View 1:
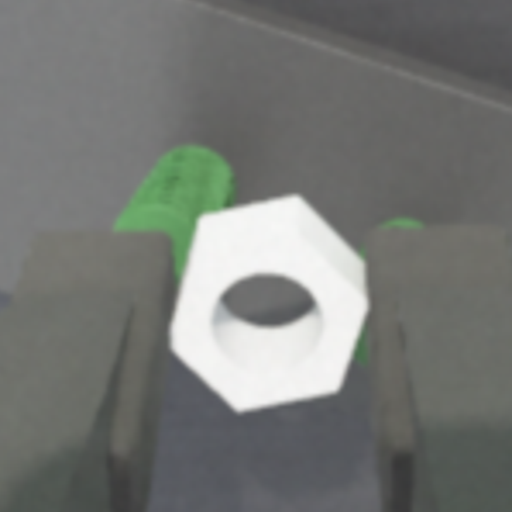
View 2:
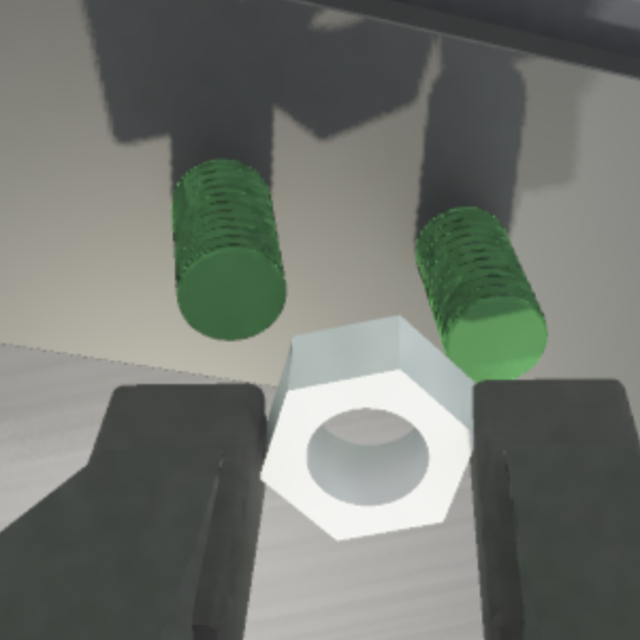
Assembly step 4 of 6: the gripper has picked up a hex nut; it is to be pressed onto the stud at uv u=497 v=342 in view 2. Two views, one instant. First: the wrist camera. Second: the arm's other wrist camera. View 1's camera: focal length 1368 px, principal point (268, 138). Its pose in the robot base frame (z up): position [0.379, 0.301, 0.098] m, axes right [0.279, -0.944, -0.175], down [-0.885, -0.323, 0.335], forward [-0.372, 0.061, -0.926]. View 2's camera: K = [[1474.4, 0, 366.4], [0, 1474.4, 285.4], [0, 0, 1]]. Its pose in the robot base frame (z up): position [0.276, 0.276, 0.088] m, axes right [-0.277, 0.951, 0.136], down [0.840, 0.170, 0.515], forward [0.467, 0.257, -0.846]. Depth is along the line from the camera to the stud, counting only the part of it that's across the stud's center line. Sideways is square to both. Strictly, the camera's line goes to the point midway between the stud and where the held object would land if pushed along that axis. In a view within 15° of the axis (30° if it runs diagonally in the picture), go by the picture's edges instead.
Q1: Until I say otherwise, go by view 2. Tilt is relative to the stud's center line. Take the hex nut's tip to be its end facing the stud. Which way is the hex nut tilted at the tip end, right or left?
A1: Right
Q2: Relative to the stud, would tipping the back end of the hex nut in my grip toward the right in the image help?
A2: Yes
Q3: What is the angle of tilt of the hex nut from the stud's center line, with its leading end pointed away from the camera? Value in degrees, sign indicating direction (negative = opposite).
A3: +3
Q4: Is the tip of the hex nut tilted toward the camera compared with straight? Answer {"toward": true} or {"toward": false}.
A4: {"toward": false}
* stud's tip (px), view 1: (155, 250)
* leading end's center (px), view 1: (269, 281)
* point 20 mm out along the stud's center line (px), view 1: (81, 372)
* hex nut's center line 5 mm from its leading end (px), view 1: (267, 311)
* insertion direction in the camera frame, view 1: [0.17, -0.33, 0.93]
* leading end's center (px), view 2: (369, 398)
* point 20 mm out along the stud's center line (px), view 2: (565, 519)
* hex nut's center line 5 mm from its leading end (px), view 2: (367, 441)
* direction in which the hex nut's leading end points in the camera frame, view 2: [0.02, -0.52, 0.86]
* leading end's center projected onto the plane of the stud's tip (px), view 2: (359, 358)
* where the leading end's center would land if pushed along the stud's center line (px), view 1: (279, 254)
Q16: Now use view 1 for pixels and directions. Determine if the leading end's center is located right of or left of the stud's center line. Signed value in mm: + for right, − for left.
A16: +9.1
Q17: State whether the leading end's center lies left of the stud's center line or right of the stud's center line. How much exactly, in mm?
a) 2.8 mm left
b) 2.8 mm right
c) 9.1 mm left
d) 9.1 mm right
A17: d
